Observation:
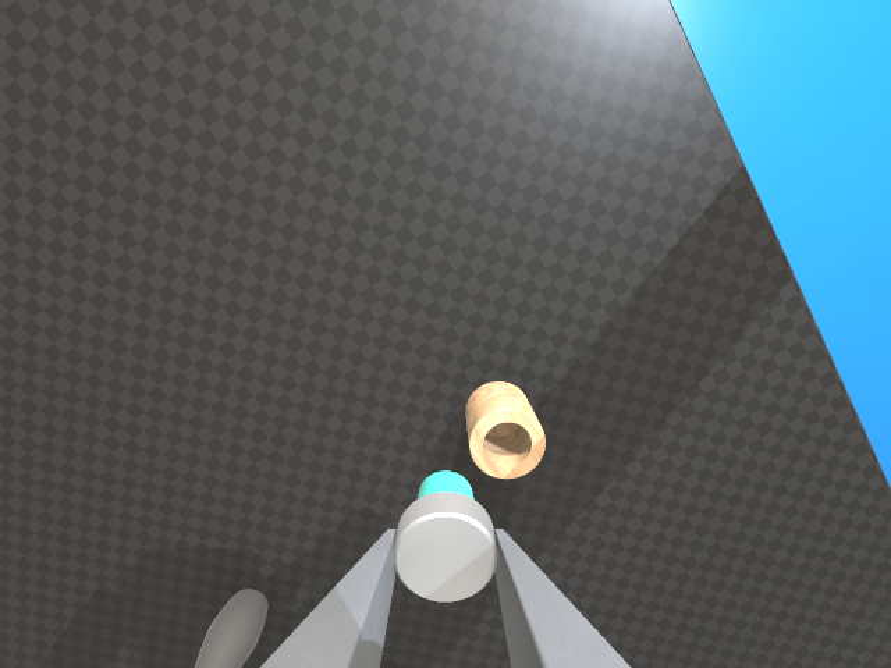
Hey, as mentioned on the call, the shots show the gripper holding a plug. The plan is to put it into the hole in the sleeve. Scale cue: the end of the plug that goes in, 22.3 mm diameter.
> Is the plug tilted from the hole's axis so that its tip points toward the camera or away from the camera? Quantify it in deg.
toward, 0.2°
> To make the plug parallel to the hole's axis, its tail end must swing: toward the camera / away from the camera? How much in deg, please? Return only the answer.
toward, 0.2°
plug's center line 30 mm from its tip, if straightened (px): (445, 551)
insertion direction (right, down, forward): [0.00, -0.21, 0.98]
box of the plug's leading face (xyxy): [418, 471, 472, 519]
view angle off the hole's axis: 27.5°
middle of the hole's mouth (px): (507, 444)
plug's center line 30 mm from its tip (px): (445, 552)
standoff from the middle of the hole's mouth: 42.2 mm
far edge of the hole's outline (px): (510, 466)
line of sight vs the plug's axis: 32.8°
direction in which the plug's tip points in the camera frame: [0.00, -0.21, 0.98]
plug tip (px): (445, 495)
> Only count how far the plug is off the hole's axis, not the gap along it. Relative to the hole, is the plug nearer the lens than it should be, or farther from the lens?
Nearer
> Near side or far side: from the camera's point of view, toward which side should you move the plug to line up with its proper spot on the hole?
Far side
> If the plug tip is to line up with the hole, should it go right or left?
right
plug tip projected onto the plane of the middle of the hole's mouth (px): (445, 443)
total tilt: 0.2°
